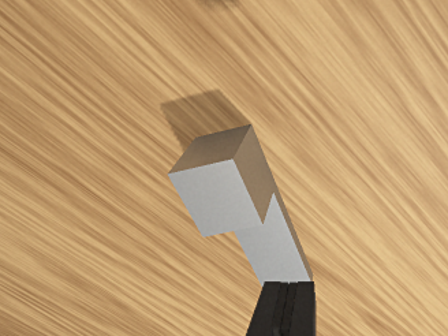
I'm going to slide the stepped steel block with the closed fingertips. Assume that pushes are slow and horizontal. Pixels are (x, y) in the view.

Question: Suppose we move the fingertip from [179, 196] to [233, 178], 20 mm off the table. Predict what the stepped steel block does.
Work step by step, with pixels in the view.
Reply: In the view, it goes mostly right.
The center of mass is at [242, 200].
The push's line passes above the center of mass.
Pushing right, above the center of mass, turns it clockwise.
Answer: It slides, and turns clockwise by about 25° (seen from above).
